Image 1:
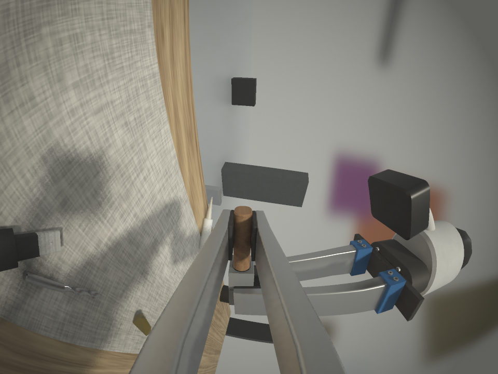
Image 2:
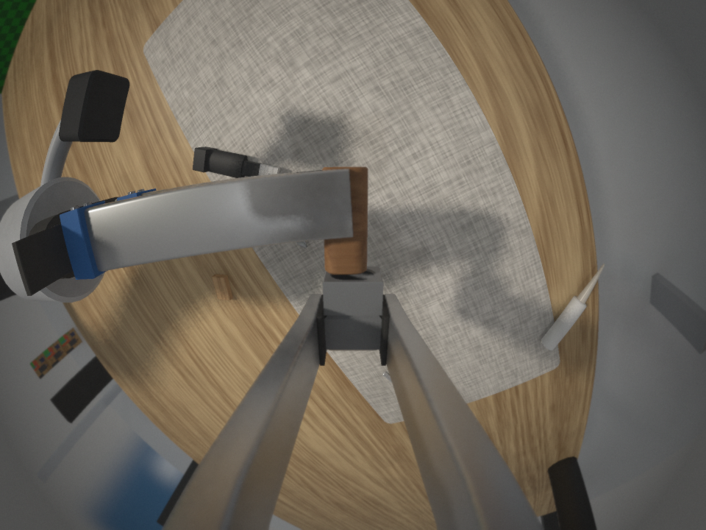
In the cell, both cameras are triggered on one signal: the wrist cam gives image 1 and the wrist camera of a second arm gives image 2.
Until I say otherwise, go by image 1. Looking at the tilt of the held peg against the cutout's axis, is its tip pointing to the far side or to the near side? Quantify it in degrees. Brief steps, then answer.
Tip at (241,264)
30 mm back along its center line: (242,224)
If it were straight, that would be at (242,224)
The difference has a component of 0.0 px to the near side
At about 0.68 px/mm, that's 0.0 / 0.68 = 0.0 mm
Its tail end leans asin(0.0 / 30) = 0° that way
Answer: 0 degrees
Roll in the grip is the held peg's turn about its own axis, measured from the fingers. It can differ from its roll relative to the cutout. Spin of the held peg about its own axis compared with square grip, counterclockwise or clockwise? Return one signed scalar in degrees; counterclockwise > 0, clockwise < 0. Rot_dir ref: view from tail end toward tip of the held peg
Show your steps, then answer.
Across its tip, its midline runs from (234,264) to (248,264)
Square in the fingers, that would run from (234,264) to (248,264)
So it's rolled about 0°
Answer: 0
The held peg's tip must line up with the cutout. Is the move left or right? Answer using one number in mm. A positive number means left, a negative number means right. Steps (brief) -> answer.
Tip at (241,264), cutout at (241,263)
Gap along the axis ≈ 1.5 mm
Pushed straight in, it lands at (241,266)
Its miss has a component of 0.0 px left
Scale that way ≈ 1.47 px/mm
Offset = 0.0 / 1.47 = 0.0 mm
Answer: 0.0
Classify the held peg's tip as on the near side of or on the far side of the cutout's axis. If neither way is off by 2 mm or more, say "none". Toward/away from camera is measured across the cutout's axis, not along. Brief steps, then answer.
Image 1: tip at (241,264), cutout at (241,263)
Image 2: tip at (345,270), cutout at (352,273)
Let g be the gap along the axis, d the offset away from image 1's camera, and s the offset to the right in image 1
s ≈ 0.0 mm
In image 1 it looks -0.4 mm out along the axis: 0.81 g + 0.59 d = -0.4
In image 2 it looks -2.8 mm across the axis (right is positive): 1.0 d = -2.8
Solving: g = 1.5 mm, d = -2.8 mm
Answer: Near side
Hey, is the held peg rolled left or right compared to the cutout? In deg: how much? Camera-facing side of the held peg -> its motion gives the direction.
0 degrees
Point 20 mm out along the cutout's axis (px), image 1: (242,238)
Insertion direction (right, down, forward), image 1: [-0.04, 0.97, 0.24]
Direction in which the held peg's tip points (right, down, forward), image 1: [-0.04, 0.97, 0.24]
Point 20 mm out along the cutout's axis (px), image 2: (352,223)
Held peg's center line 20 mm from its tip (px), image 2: (345,219)
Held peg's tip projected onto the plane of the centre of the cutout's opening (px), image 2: (345,273)
